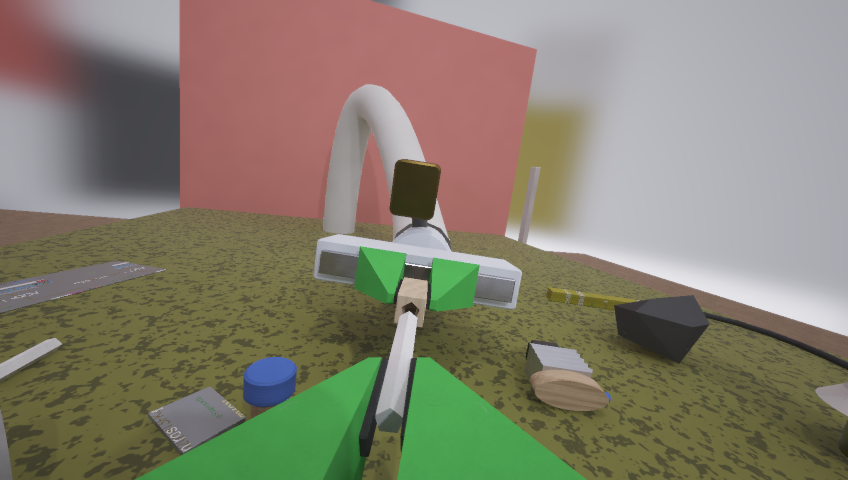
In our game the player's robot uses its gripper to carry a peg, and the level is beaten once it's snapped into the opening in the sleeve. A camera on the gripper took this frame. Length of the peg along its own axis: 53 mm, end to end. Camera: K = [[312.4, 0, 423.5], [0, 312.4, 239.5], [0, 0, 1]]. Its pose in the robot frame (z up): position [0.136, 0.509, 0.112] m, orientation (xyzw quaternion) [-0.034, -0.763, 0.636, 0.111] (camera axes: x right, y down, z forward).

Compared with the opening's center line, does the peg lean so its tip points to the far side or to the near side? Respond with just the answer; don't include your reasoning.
Near side
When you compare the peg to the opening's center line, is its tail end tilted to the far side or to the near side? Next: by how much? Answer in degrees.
Far side, 6.9°
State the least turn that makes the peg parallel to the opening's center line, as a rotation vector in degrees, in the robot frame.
[7, -2, 0]
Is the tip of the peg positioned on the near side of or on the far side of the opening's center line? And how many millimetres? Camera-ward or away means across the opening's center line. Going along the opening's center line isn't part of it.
0 mm
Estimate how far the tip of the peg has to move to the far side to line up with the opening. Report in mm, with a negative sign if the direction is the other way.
0
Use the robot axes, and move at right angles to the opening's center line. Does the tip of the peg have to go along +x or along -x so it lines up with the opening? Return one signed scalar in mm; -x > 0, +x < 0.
0
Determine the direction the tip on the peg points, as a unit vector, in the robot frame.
[-0.23, -0.97, 0.05]
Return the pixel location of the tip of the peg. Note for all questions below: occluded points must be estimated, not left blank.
(408, 319)
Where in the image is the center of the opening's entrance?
(410, 311)
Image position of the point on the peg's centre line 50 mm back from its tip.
(391, 411)
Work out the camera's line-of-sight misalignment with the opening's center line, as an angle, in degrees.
18.4°
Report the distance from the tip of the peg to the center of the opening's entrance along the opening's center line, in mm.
10 mm
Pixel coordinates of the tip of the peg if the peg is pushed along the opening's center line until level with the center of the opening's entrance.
(409, 311)
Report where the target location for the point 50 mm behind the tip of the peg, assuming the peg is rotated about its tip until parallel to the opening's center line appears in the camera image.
(395, 389)
